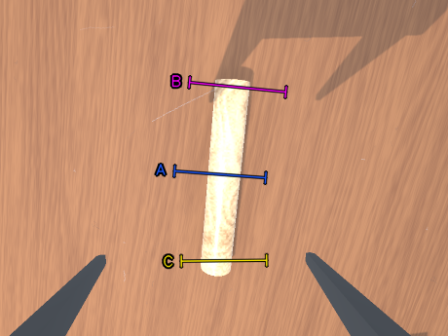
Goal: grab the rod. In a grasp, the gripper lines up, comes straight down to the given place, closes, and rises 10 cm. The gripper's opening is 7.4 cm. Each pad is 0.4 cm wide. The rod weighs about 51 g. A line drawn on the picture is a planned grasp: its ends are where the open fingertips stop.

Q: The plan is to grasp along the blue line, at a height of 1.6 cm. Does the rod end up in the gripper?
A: Yes.
